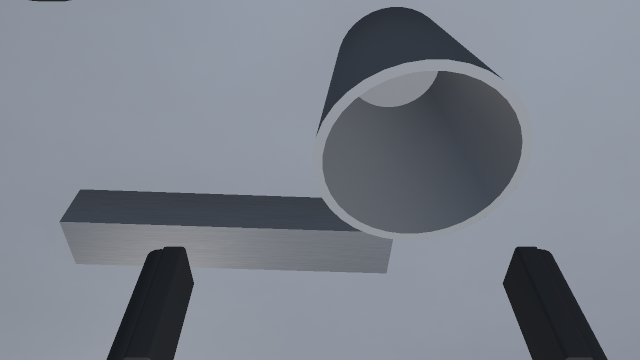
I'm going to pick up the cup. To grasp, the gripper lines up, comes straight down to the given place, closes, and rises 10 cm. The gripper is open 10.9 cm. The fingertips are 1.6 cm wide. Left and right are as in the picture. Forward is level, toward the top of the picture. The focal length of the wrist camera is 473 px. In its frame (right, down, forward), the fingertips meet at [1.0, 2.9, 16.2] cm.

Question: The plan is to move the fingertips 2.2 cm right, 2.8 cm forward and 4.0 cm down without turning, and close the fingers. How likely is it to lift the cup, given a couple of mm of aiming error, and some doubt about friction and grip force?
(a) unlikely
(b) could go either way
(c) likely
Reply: c

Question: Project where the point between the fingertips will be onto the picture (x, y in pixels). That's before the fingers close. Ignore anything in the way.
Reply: [404, 134]

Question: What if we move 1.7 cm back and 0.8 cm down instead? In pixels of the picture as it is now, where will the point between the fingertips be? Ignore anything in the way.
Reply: [346, 279]

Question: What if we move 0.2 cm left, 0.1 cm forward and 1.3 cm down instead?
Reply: [341, 237]
